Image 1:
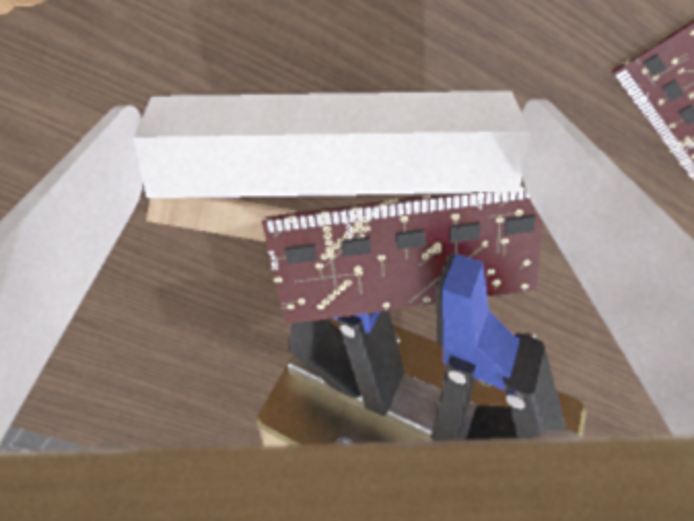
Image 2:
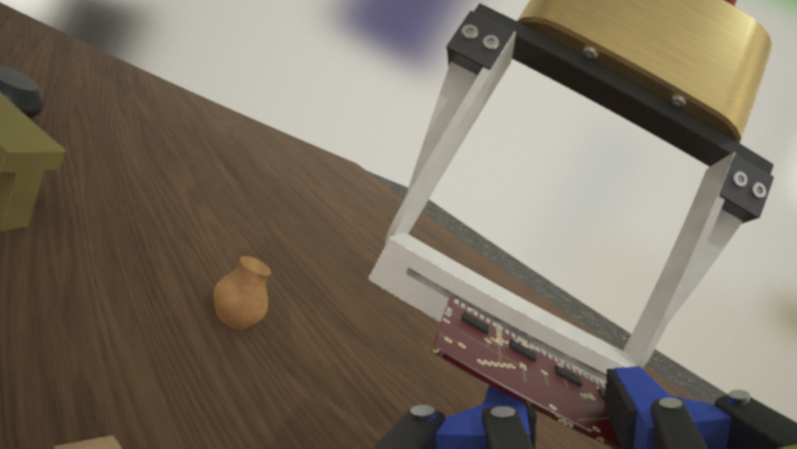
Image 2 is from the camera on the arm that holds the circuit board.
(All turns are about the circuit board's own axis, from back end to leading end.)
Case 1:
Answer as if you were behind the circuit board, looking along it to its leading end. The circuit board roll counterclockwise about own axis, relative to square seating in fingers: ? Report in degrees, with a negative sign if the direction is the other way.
-32

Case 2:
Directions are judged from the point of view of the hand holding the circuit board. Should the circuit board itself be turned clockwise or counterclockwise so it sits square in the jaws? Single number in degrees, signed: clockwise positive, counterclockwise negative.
-32

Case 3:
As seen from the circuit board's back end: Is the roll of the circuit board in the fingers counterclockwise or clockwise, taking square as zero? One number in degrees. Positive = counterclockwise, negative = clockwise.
-32
